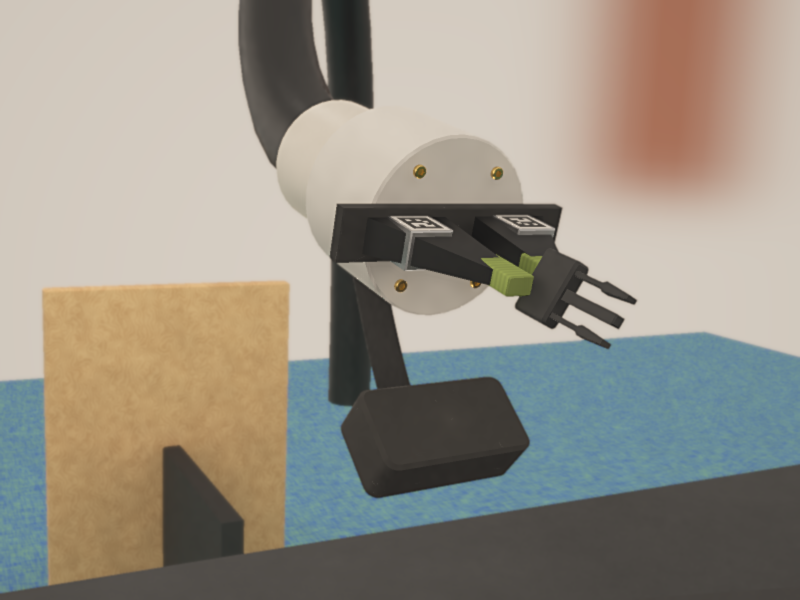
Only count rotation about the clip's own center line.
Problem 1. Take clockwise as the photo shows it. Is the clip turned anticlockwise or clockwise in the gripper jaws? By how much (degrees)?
27° clockwise

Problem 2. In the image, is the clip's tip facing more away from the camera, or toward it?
Toward
